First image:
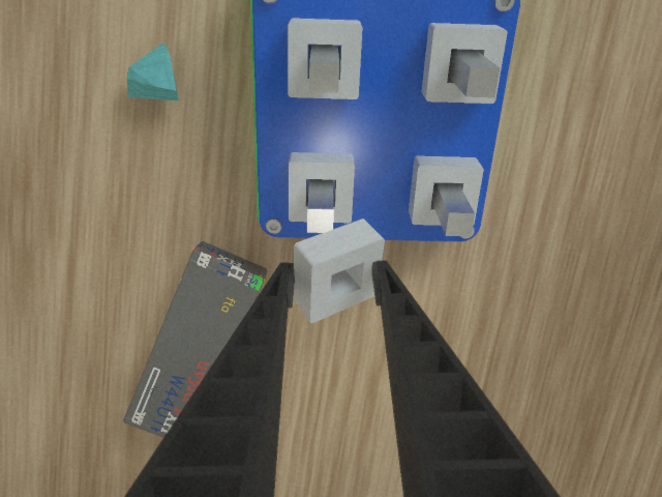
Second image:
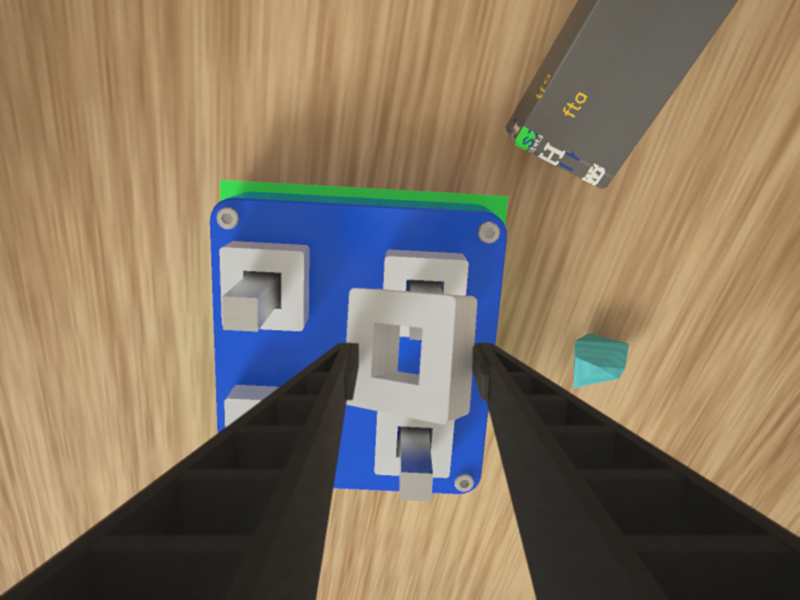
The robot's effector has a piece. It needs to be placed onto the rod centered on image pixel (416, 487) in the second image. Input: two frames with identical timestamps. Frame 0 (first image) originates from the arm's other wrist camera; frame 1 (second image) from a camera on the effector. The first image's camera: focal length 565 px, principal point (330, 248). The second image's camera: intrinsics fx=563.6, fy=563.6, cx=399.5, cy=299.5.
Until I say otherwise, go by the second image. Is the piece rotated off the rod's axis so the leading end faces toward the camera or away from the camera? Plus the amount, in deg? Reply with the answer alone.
18° away

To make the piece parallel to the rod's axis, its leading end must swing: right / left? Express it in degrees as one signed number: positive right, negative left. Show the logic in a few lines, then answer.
Leading end at (421, 349)
10 mm back along its center line: (394, 353)
If it were straight, that would be at (423, 369)
The difference has a component of 27.6 px left
At about 5.65 px/mm, that's 27.6 / 5.65 = 4.9 mm
Its back end leans asin(4.9 / 10) = 29° that way, so its leading end points right
Answer: -29

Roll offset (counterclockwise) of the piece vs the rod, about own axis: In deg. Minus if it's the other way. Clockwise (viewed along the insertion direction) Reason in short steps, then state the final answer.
Across its leading end, its midline runs from (417, 405) to (425, 292)
Matched to the rod, that would run from (414, 404) to (427, 292)
So it's rolled about 3° counterclockwise
Answer: 3

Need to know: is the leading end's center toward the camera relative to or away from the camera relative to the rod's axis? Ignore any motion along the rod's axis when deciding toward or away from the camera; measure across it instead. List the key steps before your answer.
The second image: leading end at (421, 349), rod at (416, 487)
The first image: leading end at (328, 260), rod at (324, 77)
Let g be the gap along the axis, d the offset away from the second image's camera, and s the offset to the right in the second image
s ≈ 3.1 mm
In the second image it looks -25.2 mm out along the axis: 0.56 g + 0.83 d - 0.02 s = -25.2
In the first image it looks 48.0 mm out along the axis: 0.21 g - 0.97 d + 0.1 s = 48.0
Solving: g = 21.2 mm, d = -44.6 mm
Answer: Toward
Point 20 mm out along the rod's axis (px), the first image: (324, 95)
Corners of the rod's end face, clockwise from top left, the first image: (309, 61), (339, 62), (338, 92), (309, 91)
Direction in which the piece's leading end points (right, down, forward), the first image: [-0.52, -0.59, 0.62]
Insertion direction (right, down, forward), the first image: [-0.01, -0.48, 0.88]
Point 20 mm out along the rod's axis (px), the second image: (418, 541)
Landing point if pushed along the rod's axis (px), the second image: (418, 316)
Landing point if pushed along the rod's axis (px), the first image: (327, 226)
